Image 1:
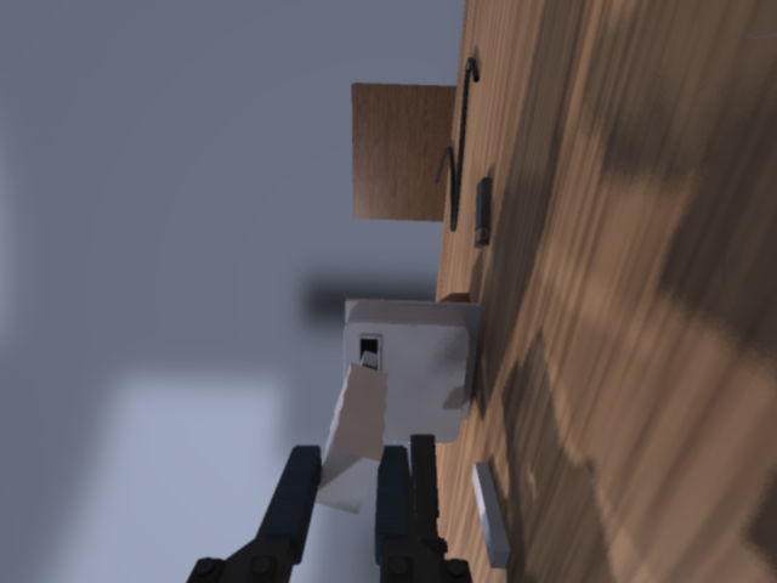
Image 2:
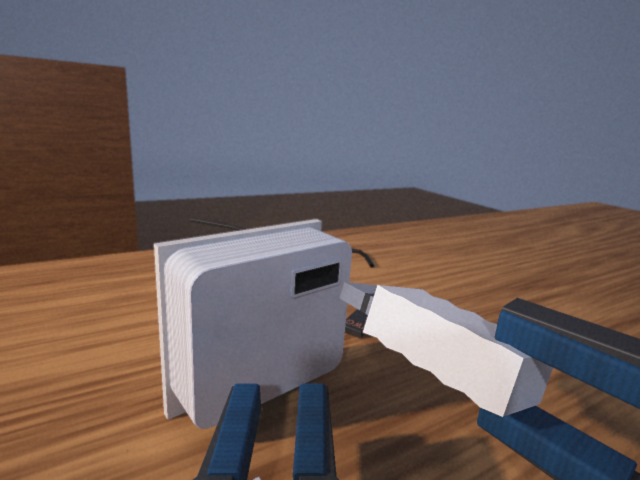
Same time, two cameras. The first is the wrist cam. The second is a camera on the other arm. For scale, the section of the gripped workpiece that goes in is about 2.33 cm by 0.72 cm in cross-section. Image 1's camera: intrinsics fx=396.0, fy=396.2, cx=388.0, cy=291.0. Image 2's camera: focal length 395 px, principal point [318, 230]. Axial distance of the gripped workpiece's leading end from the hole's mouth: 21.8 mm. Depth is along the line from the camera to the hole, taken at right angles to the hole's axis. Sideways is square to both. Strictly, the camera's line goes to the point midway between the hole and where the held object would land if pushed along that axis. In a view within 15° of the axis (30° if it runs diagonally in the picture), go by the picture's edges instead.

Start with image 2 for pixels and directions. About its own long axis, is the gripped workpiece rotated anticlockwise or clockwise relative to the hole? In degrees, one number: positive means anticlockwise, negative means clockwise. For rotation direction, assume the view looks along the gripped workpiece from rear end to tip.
-17
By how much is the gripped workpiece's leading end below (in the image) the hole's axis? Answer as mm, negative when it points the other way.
-3.7
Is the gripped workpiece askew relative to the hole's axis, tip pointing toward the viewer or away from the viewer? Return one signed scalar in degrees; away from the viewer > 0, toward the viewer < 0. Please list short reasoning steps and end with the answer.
If it were straight, the gripped workpiece would be seen about 52° from end-on
It's seen about 50° from end-on
Its rear end leans 52 - 50 = 2° toward the viewer, so its tip points away from the viewer
Answer: 2
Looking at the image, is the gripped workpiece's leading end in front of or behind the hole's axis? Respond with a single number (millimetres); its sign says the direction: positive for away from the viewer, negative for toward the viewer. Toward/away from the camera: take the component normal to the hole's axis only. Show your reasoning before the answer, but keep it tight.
Image 2: tip at [359, 291], hole at [317, 277]
Image 1: tip at [364, 369], hole at [368, 358]
Let g be the gap along the axis, d the offset away from image 2's camera, and s the offset downward in image 2
s ≈ -3.7 mm
In image 2 it looks 18.7 mm out along the axis: 0.72 g + 0.69 d + 0.01 s = 18.7
In image 1 it looks 5.9 mm out along the axis: 0.49 g - 0.78 d + 0.39 s = 5.9
Solving: g = 21.9 mm, d = 4.3 mm
Answer: 4.3
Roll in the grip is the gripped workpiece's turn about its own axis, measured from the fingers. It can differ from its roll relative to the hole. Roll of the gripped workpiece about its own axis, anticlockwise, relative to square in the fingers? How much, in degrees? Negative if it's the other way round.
-19
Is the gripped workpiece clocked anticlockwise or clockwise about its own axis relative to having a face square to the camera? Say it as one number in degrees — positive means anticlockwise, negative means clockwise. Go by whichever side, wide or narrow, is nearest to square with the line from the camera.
16
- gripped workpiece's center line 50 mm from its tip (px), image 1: [353, 435]
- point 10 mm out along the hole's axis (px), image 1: [367, 367]
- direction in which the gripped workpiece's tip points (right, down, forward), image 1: [0.04, -0.37, 0.93]
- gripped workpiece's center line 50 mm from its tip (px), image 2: [460, 344]
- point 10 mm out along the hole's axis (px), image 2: [331, 285]
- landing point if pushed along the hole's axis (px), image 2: [327, 274]
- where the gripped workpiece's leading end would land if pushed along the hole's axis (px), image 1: [367, 350]
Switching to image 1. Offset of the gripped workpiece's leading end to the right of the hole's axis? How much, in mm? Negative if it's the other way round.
-1.3
